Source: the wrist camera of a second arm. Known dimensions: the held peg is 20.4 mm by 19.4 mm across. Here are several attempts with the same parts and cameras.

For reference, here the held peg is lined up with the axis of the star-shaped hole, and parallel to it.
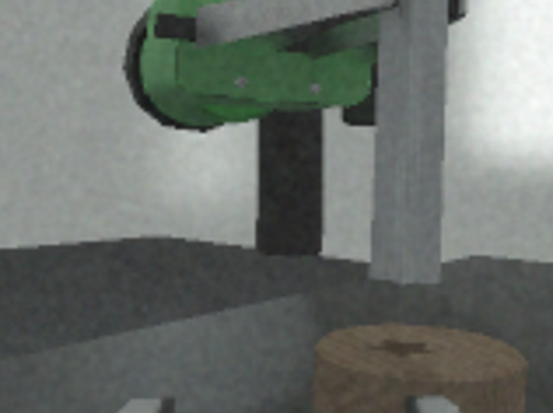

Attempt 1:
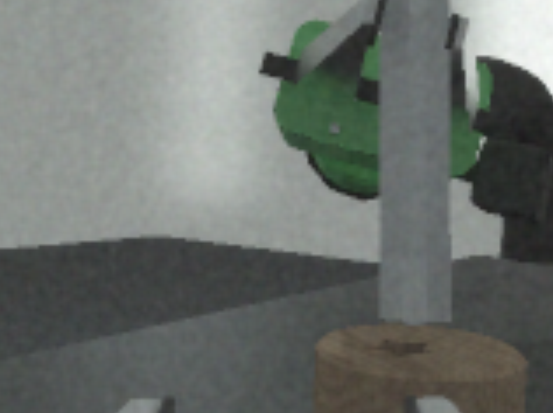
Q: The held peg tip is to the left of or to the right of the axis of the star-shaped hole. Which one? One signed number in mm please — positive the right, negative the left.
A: 3.5

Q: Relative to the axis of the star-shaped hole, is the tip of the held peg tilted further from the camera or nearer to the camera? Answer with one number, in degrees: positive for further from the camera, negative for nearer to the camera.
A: 1
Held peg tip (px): (416, 318)
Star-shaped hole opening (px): (403, 348)
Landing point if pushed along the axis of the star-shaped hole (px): (414, 353)
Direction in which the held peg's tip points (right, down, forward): [-0.01, 1.00, -0.09]

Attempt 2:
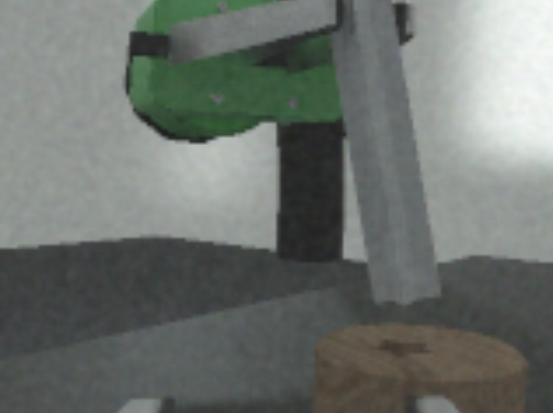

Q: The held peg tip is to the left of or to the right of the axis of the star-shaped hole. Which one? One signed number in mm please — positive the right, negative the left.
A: 1.3

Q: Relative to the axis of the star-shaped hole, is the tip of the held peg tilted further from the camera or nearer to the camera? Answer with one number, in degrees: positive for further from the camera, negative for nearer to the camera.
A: 6
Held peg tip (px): (409, 295)
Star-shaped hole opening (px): (403, 348)
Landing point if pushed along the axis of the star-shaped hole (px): (407, 344)
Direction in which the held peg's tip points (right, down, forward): [0.17, 0.99, -0.01]

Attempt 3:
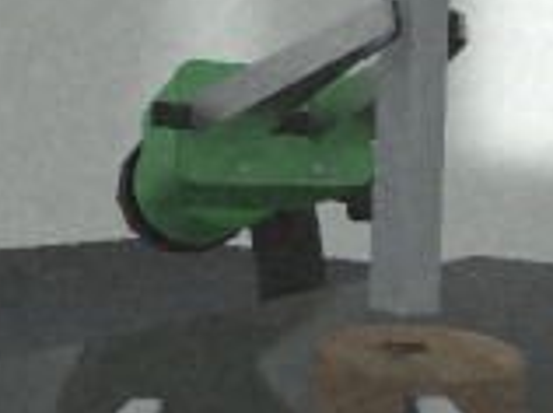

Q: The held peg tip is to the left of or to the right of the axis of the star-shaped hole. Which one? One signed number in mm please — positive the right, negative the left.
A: 0.0

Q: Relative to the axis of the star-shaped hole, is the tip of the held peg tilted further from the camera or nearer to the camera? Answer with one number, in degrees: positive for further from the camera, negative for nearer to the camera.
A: 0
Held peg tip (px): (404, 308)
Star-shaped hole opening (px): (403, 348)
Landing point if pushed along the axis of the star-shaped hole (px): (403, 348)
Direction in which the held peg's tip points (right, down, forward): [-0.05, 0.99, -0.09]

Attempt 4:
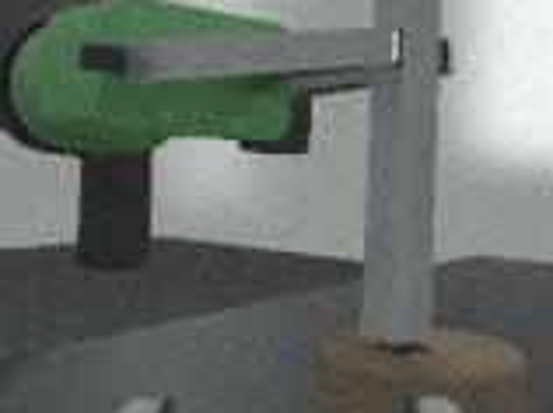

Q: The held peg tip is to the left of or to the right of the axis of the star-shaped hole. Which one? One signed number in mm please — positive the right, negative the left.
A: -2.0

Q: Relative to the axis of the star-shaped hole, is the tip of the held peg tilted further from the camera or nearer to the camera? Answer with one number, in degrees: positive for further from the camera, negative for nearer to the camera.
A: 0
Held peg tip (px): (396, 337)
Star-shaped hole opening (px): (403, 348)
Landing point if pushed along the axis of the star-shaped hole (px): (396, 346)
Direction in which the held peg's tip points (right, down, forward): [-0.04, 0.99, -0.10]

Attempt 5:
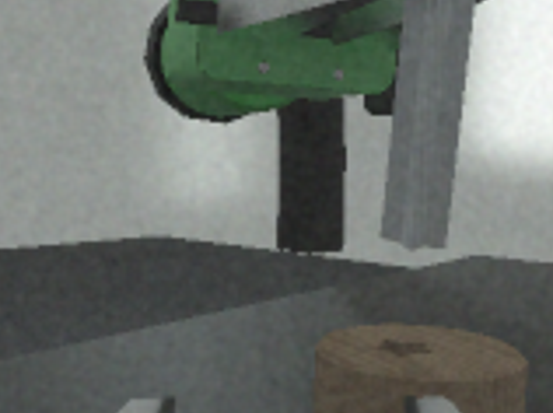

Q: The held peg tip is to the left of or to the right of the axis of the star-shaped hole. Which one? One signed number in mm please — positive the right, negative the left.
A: 2.1

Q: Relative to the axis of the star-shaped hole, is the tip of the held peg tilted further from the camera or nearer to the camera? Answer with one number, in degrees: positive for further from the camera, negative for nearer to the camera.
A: 14
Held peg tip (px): (413, 240)
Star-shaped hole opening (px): (403, 348)
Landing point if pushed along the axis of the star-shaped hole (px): (410, 338)
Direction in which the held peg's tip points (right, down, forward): [-0.09, 0.98, 0.16]
